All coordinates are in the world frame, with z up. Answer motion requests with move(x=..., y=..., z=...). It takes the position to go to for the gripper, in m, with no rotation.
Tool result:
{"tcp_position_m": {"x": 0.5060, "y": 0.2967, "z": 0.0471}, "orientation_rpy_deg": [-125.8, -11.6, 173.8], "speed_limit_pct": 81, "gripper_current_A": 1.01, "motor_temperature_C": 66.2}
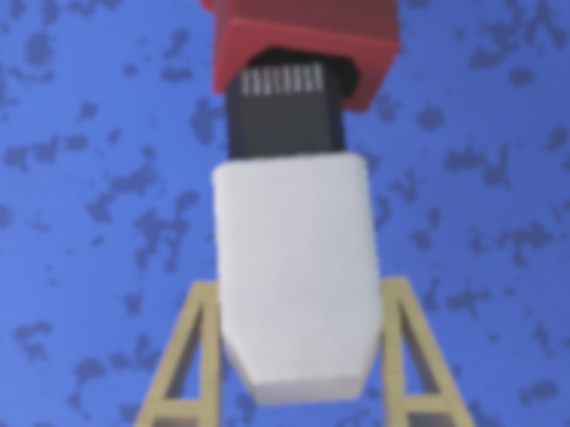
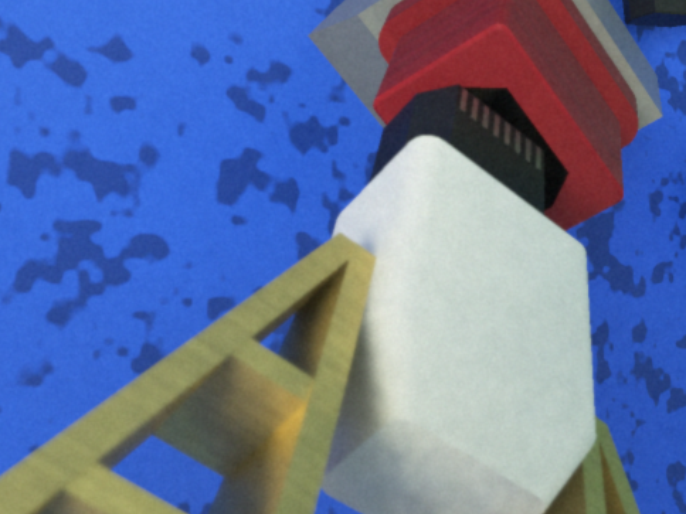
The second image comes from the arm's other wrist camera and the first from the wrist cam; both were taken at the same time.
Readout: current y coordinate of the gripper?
0.2967 m
